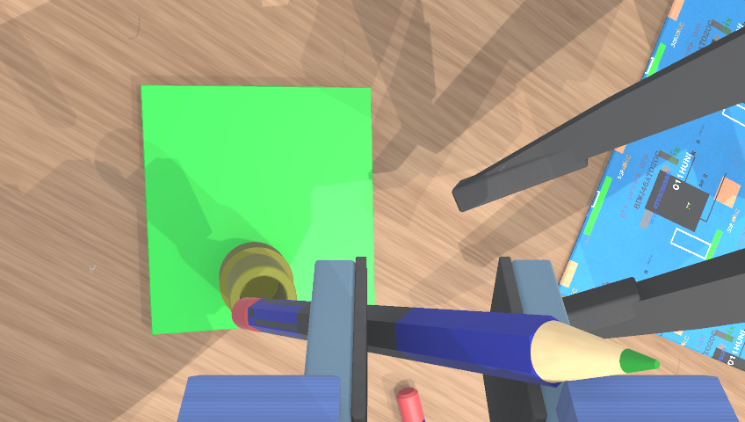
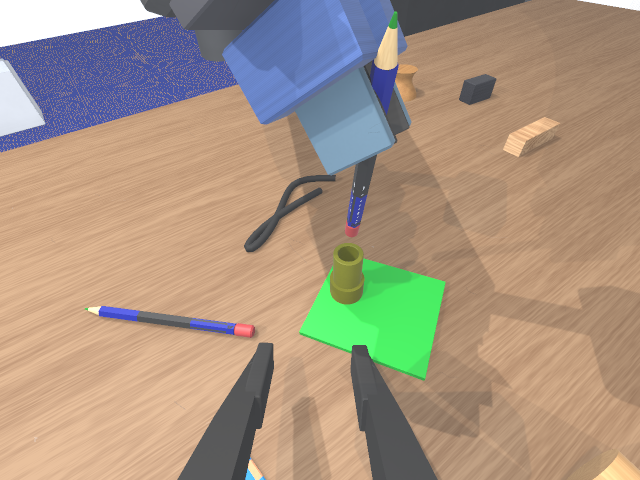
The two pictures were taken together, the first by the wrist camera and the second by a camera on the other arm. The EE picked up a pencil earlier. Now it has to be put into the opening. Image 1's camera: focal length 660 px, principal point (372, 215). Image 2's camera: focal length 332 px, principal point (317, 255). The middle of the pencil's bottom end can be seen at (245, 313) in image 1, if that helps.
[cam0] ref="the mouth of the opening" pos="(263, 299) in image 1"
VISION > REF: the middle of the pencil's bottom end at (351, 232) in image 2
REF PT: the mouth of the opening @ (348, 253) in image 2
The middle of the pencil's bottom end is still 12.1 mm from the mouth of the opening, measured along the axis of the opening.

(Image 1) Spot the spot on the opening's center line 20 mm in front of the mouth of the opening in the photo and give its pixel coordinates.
(270, 316)

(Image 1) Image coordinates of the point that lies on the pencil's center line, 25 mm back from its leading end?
(284, 318)

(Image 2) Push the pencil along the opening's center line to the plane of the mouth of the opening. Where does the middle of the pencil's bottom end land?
(350, 246)

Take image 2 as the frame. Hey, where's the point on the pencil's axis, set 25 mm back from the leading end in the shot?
(356, 208)

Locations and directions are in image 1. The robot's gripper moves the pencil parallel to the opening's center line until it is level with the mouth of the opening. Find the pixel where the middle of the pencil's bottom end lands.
(243, 302)

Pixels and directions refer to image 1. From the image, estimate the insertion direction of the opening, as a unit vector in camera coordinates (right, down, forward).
[-0.24, -0.08, 0.97]

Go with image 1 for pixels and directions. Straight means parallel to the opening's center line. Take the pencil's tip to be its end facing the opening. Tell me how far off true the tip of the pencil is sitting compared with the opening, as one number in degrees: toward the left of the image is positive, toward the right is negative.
16°

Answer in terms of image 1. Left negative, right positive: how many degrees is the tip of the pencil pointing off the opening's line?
-16°

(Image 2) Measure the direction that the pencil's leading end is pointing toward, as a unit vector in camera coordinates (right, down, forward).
[0.00, 0.40, 0.92]

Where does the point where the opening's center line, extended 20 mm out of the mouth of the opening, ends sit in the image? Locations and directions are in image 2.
(349, 228)

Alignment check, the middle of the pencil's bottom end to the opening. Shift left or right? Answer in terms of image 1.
Right

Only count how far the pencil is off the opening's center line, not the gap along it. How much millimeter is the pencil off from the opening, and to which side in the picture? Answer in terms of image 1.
5 mm to the left

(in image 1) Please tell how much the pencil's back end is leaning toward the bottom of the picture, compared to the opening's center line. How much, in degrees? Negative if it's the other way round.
-9

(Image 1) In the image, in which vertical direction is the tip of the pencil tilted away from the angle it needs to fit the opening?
Down

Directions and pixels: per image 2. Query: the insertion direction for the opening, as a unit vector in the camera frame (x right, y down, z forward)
[0.03, 0.66, 0.75]

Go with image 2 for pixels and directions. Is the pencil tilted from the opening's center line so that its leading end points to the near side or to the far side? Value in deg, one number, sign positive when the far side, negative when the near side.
+18

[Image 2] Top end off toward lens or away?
toward
